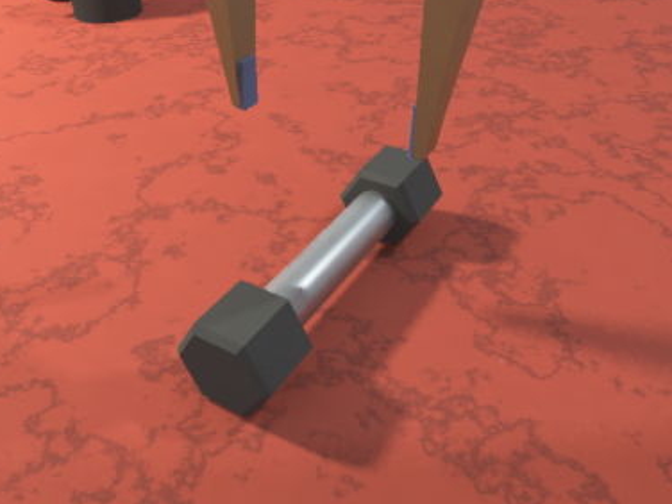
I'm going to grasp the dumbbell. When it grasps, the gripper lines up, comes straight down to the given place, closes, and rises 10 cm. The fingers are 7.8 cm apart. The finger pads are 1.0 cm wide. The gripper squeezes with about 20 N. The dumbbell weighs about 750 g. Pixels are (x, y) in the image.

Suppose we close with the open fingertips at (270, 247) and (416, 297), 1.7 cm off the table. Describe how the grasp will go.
It's held firmly, and lifts cleanly.
